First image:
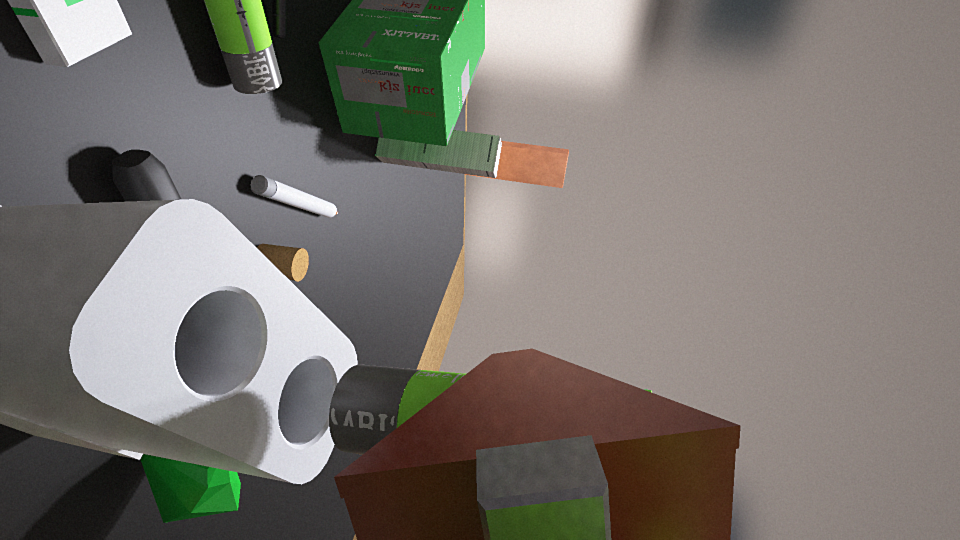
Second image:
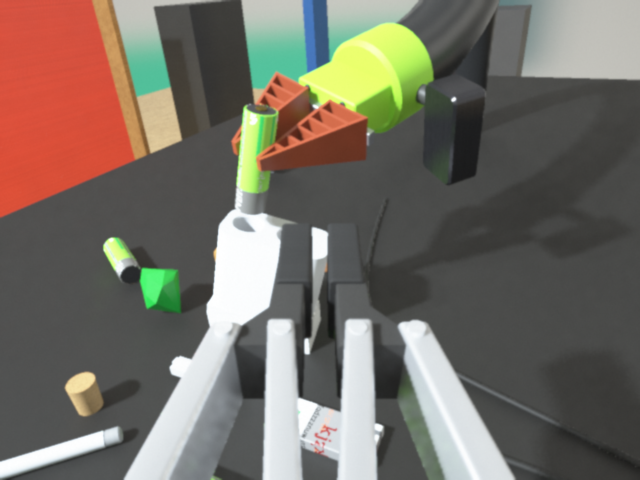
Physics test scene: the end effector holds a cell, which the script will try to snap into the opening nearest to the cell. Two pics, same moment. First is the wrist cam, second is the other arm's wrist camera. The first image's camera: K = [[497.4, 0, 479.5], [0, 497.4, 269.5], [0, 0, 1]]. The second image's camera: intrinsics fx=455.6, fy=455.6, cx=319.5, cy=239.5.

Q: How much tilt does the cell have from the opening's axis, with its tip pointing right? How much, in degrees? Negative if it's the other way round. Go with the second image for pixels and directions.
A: 0.4
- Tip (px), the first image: (353, 407)
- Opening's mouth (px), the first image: (310, 401)
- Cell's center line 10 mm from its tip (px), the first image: (389, 411)
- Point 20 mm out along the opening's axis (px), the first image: (378, 410)
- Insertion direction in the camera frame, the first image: [-0.94, -0.02, 0.33]
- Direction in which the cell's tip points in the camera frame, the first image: [-0.95, -0.01, 0.33]
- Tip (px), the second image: (250, 207)
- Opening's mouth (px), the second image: (248, 223)
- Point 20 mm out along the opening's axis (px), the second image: (251, 199)
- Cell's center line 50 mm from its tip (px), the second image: (258, 140)
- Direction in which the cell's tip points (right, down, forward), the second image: [-0.18, 0.83, 0.54]
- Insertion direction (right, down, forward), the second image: [-0.19, 0.83, 0.53]
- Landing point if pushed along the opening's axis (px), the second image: (248, 223)
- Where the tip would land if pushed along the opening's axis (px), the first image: (310, 401)
